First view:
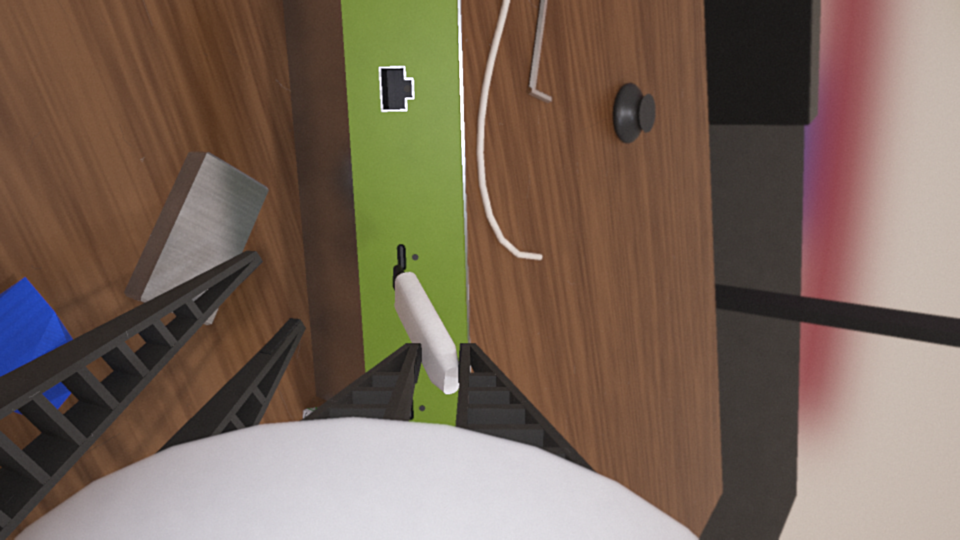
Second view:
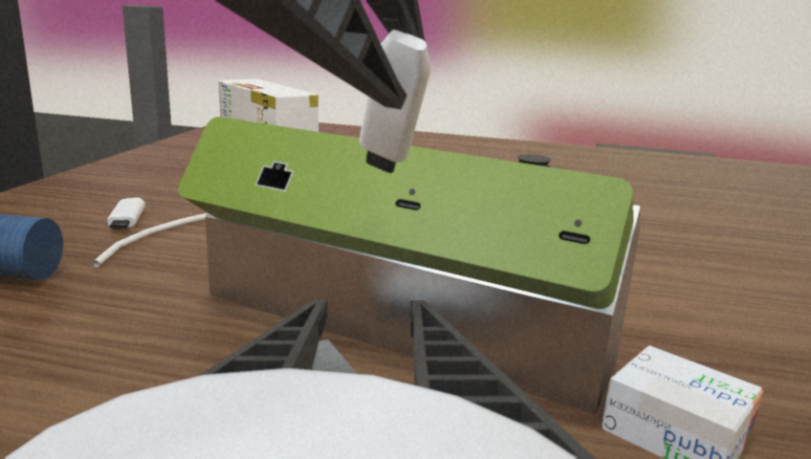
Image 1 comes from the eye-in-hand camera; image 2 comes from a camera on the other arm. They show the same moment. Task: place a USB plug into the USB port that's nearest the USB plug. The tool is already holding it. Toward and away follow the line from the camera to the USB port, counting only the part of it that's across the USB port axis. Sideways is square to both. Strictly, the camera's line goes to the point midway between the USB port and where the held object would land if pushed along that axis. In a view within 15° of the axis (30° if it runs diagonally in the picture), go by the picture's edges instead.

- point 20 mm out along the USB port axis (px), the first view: (394, 273)
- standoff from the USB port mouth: 23.7 mm
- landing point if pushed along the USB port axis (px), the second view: (408, 201)
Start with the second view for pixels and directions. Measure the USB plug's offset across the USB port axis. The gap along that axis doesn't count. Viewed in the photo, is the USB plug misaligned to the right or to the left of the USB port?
Right
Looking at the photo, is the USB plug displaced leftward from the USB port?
No
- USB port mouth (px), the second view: (407, 204)
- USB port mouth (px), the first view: (401, 257)
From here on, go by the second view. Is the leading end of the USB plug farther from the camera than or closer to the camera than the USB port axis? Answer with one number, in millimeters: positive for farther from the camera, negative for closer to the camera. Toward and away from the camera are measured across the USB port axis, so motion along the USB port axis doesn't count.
0.7
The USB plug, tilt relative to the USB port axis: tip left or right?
left
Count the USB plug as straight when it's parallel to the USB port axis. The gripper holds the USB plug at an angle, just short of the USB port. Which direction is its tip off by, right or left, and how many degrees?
Left, 32 degrees
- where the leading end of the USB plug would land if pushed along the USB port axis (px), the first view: (405, 257)
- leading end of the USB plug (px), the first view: (396, 276)
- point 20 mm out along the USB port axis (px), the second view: (383, 176)
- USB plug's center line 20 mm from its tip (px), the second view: (391, 112)
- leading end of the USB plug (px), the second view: (379, 166)
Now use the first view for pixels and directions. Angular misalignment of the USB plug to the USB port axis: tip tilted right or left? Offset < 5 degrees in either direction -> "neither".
left
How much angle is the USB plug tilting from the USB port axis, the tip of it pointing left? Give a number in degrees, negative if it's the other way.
23
